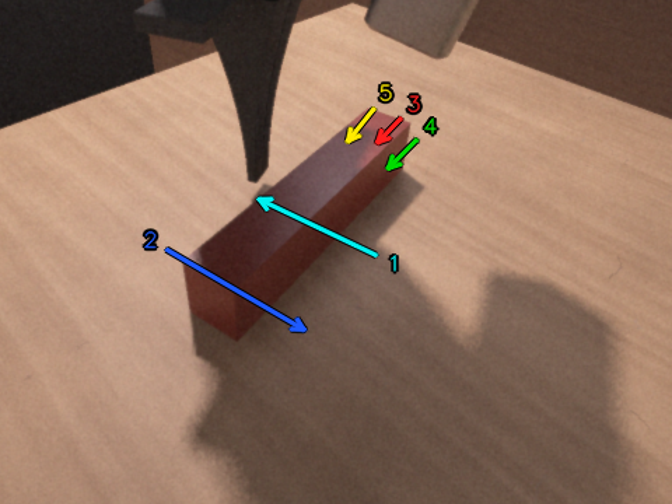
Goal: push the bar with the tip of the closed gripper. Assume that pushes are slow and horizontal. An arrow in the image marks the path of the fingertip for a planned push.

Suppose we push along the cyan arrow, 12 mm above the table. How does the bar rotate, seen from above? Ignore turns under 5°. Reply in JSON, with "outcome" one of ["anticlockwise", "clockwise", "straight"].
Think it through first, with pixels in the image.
The push goes from (375, 255) to (259, 199).
In the image, it goes mostly left.
The center of mass is at (313, 206).
The push's line passes below the center of mass.
Pushing left, below the center of mass, turns it clockwise.
Answer: {"outcome": "clockwise"}
